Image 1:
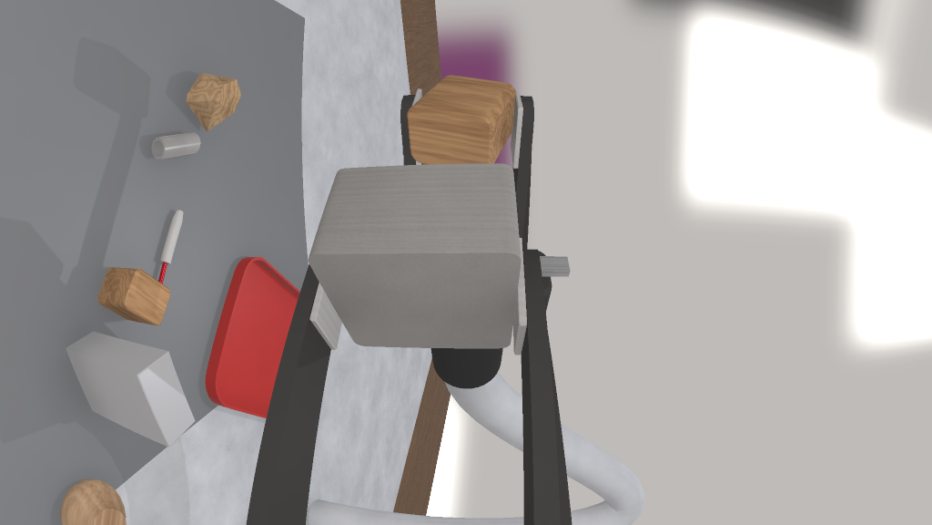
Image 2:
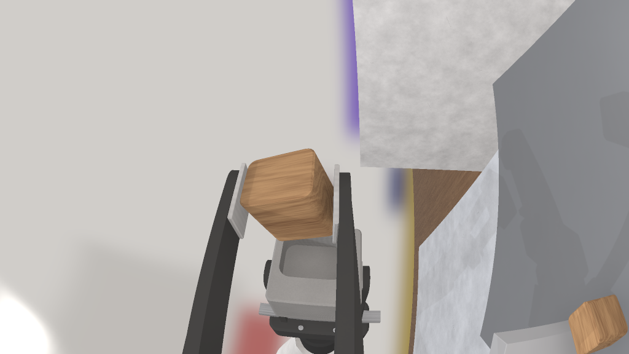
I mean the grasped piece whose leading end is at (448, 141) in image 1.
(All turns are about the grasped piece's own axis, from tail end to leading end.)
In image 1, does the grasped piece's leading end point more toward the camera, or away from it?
toward
